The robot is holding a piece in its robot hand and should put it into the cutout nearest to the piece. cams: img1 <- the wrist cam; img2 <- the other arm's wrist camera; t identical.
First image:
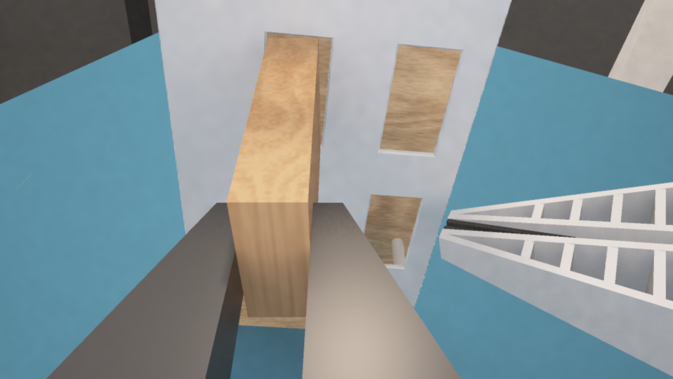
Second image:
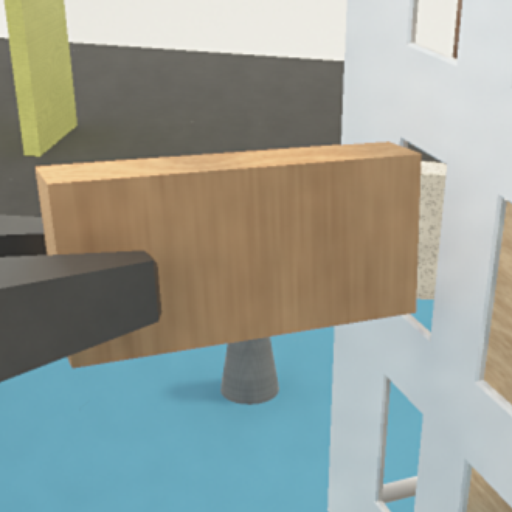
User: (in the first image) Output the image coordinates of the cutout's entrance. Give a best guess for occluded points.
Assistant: [296, 94]

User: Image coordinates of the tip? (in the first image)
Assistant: [296, 90]

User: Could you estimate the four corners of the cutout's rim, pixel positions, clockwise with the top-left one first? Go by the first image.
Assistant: [266, 33], [331, 39], [321, 146], [265, 142]

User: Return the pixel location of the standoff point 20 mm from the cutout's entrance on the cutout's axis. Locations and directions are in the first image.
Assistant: [291, 135]

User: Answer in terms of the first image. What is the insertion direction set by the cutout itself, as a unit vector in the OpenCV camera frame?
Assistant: [0.00, -0.64, 0.77]

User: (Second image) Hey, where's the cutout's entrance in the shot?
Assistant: [415, 240]

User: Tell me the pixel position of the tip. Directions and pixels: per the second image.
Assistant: [402, 227]

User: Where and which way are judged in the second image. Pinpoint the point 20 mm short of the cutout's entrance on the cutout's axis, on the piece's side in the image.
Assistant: [317, 252]

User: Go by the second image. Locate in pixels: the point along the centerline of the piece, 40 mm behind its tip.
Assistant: [192, 252]

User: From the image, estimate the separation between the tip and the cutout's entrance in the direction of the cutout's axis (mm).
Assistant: 3.0 mm

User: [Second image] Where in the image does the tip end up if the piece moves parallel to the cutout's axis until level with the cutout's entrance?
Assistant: [416, 226]

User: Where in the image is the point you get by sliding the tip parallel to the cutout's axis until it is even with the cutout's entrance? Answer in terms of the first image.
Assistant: [296, 85]

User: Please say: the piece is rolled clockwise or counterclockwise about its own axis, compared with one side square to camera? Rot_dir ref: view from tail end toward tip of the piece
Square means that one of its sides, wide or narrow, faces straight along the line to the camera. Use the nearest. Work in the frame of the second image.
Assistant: Clockwise

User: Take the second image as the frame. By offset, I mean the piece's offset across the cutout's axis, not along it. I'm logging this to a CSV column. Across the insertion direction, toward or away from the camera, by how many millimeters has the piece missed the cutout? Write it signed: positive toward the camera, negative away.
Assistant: 1.2

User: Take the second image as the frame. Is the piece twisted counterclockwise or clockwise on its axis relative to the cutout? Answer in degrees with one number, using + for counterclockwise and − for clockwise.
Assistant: 5.5

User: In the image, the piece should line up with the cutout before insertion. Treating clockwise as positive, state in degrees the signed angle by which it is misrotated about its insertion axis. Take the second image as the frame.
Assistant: -5.5°
